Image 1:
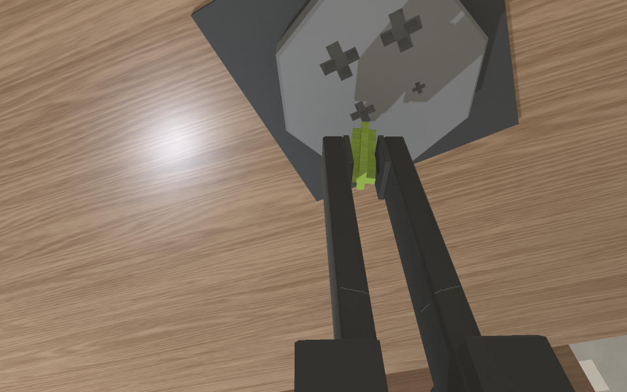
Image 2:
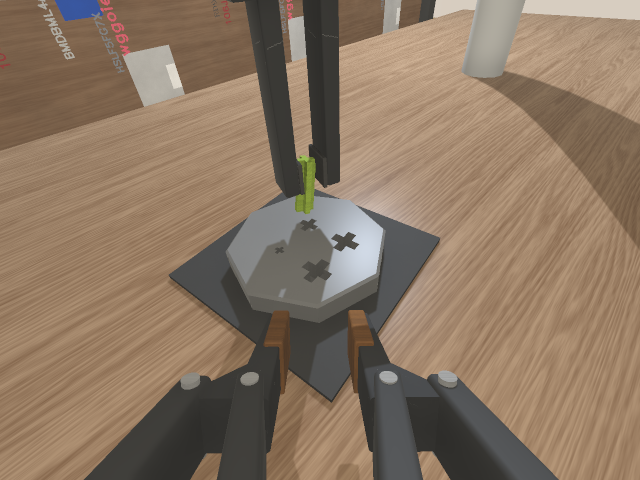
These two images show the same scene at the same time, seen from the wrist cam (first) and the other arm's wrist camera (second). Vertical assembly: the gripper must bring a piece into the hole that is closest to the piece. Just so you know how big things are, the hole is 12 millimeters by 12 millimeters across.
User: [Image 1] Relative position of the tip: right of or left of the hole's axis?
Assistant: left

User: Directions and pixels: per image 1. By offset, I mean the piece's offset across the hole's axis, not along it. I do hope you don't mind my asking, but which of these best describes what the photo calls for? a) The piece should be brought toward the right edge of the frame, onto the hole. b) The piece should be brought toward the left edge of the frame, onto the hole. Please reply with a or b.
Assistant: a

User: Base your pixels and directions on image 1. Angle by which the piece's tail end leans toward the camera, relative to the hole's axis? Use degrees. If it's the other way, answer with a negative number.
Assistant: -2

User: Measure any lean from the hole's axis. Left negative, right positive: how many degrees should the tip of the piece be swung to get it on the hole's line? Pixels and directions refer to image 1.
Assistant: -10°

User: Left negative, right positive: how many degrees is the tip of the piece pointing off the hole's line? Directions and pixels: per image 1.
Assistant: 10°
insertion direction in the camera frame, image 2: [0.05, 0.74, 0.67]
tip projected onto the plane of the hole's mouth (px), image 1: (361, 122)
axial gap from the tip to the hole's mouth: 8.8 mm
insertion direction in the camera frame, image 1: [-0.04, -0.68, 0.73]
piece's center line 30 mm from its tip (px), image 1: (361, 174)
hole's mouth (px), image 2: (308, 224)
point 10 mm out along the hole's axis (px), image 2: (307, 212)
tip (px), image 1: (364, 131)

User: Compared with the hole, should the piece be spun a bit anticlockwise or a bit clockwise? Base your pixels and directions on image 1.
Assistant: anticlockwise
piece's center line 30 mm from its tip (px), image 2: (305, 164)

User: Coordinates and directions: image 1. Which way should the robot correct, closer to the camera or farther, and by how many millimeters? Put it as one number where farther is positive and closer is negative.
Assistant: -4.8 mm

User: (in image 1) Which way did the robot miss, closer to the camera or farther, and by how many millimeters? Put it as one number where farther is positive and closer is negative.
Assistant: +4.8 mm
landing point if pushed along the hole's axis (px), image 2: (305, 220)
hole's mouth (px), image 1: (362, 112)
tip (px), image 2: (304, 209)
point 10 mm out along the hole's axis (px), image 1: (365, 123)

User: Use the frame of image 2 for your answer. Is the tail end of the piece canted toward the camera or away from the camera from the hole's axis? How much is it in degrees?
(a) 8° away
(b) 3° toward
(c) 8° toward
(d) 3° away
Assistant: a
